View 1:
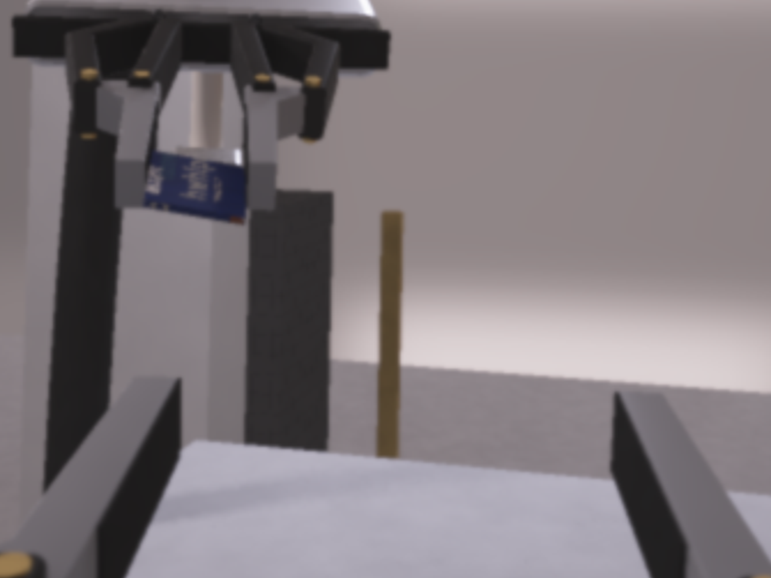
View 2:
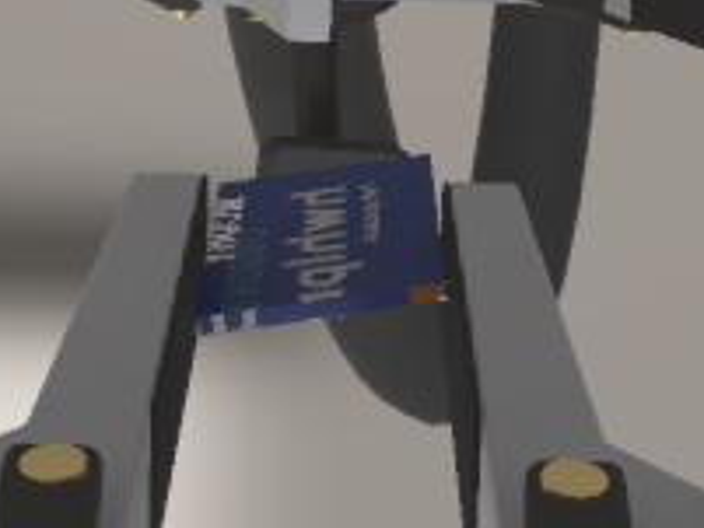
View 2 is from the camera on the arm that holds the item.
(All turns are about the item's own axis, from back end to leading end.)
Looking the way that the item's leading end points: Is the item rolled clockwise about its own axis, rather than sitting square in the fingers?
no
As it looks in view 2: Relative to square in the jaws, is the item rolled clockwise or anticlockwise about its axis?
anticlockwise
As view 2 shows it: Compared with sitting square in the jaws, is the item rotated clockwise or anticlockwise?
anticlockwise
